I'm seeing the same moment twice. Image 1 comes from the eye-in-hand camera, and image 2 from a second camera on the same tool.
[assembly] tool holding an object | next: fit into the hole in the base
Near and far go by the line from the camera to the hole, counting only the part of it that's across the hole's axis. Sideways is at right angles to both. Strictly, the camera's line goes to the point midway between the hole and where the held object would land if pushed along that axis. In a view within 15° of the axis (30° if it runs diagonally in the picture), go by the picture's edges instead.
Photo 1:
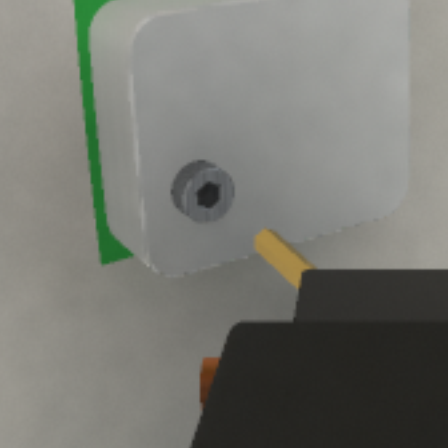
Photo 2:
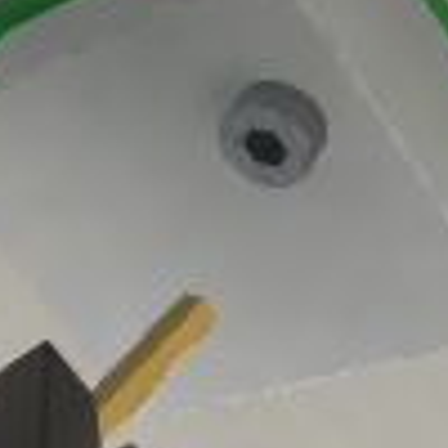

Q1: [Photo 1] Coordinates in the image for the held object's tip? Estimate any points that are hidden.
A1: (263, 239)
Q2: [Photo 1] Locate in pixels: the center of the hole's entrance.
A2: (210, 196)
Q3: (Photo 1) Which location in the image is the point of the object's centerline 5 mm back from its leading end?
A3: (282, 256)
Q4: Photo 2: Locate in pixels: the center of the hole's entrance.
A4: (262, 150)
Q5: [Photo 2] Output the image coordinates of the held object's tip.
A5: (197, 310)
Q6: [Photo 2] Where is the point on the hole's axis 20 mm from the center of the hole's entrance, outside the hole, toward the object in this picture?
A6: (174, 287)
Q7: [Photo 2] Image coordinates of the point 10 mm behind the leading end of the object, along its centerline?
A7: (135, 376)
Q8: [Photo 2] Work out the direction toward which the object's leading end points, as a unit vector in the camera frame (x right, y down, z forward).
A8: [0.56, -0.55, 0.62]
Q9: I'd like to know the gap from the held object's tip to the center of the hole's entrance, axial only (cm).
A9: 2.2
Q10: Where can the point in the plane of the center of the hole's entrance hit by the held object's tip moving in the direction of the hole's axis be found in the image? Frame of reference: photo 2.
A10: (295, 153)
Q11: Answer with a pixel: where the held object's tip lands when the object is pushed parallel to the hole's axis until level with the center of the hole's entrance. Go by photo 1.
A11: (193, 192)
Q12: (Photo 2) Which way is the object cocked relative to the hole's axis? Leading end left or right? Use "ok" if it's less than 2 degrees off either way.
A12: Right
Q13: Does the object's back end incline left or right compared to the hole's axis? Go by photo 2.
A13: Left
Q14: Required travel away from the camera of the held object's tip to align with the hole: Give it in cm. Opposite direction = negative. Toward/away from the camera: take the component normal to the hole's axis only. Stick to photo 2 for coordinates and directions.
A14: 0.2
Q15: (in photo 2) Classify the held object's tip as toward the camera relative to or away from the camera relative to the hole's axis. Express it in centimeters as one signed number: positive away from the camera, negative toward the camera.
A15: -0.2
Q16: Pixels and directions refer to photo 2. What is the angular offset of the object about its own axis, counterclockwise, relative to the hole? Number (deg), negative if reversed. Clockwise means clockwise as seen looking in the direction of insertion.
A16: 0
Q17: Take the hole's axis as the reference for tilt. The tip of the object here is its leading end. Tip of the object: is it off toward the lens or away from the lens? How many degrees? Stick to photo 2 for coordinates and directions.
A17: Away from the lens, 4°
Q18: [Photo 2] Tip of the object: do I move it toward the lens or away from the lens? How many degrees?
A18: Toward the lens, 4°
